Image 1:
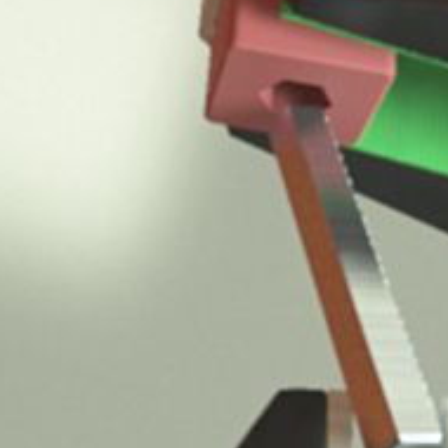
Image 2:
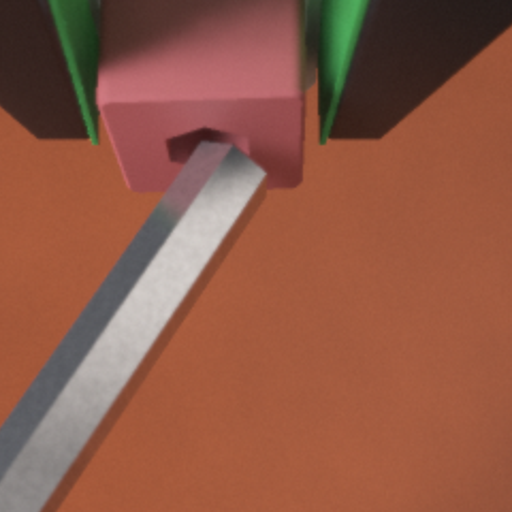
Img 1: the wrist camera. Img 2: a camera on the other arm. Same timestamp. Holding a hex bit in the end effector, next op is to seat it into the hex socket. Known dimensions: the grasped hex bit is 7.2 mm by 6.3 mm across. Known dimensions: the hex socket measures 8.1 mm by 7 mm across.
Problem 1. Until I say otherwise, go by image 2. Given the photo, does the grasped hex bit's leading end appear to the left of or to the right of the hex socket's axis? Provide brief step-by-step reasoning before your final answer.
Tip at (236, 165), hex socket at (208, 149)
Gap along the axis ≈ 2.1 mm
Pushed straight in, it lands at (236, 143)
Its miss has a component of 28.7 px to the right
Scale that way ≈ 11.66 px/mm
Offset = 28.7 / 11.66 = 2.5 mm
So: right
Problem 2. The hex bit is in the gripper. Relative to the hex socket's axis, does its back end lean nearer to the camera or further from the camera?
nearer
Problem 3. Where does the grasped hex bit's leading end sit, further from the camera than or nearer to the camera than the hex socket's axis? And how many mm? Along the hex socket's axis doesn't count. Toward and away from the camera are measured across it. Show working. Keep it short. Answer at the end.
Image 2: tip at (236, 165), hex socket at (208, 149)
Image 1: tip at (299, 129), hex socket at (296, 99)
Let g be the gap along the axis, d the offset away from image 2's camera, and s the offset to the right in image 2
s ≈ 2.5 mm
In image 2 it looks 1.3 mm out along the axis: 0.89 g + 0.45 d - 0.01 s = 1.3
In image 1 it looks 0.6 mm across the axis (right is positive): -0.97 d - 0.24 s = 0.6
Solving: g = 2.1 mm, d = -1.2 mm
So: 1.2 mm nearer
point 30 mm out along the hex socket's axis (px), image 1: (277, 362)
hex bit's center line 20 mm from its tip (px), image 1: (335, 236)
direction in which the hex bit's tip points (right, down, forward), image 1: [-0.22, -0.61, 0.76]
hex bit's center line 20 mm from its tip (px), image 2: (107, 354)
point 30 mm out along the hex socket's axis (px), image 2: (205, 496)
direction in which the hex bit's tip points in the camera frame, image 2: [0.52, -0.81, 0.27]
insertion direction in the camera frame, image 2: [0.01, -0.97, 0.23]
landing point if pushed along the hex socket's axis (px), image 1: (300, 112)
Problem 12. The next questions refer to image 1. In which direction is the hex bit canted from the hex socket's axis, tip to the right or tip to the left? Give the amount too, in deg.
12 degrees left
